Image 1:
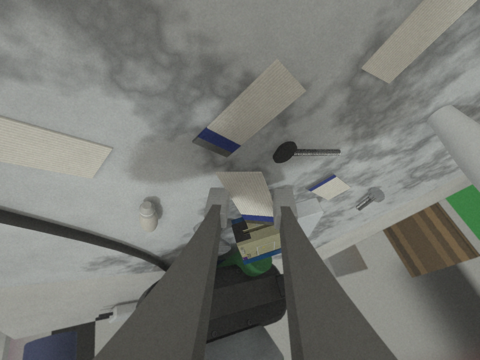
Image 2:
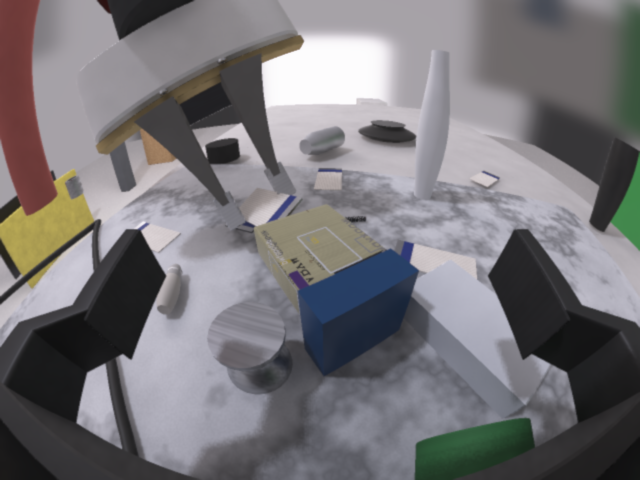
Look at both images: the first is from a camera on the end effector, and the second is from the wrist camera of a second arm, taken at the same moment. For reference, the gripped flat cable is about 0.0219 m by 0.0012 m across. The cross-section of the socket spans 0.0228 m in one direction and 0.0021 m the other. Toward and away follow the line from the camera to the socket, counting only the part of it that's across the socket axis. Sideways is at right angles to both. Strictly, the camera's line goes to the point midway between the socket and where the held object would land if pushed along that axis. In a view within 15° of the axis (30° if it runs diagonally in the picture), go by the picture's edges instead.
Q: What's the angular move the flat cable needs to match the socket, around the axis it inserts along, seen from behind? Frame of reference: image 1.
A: 29 degrees counterclockwise
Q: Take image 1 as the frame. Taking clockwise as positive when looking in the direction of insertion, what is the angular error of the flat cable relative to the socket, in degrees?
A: 29°
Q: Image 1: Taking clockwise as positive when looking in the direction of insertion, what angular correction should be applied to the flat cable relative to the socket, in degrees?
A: -29°
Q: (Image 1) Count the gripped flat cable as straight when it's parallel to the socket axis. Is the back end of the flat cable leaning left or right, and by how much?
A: Left, 12°
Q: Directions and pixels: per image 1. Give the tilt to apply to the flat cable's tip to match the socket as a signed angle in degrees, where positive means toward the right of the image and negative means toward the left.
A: -12°
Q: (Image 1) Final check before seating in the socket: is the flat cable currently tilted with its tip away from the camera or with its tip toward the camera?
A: It is tilted with its tip 9° toward the camera.
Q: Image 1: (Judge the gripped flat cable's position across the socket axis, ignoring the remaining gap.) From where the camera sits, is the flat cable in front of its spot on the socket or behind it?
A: in front
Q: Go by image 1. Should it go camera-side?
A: No.
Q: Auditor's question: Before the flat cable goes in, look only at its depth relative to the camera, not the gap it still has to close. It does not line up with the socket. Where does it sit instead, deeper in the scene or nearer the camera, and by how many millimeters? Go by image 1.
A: Nearer the camera, 1 mm
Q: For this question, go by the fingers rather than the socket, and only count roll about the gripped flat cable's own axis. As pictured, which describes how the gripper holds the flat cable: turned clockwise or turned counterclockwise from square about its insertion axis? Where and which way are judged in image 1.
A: It's held turned clockwise from square.
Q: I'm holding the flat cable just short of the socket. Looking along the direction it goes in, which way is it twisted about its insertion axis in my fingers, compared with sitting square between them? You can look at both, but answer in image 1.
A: Clockwise
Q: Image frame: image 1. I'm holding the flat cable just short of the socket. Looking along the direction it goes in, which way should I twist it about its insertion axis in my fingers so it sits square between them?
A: Counterclockwise
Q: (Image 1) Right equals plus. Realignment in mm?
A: -2 mm
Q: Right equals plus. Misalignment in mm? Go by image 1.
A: 2 mm
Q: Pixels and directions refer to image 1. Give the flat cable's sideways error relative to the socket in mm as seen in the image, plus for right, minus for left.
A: +2 mm
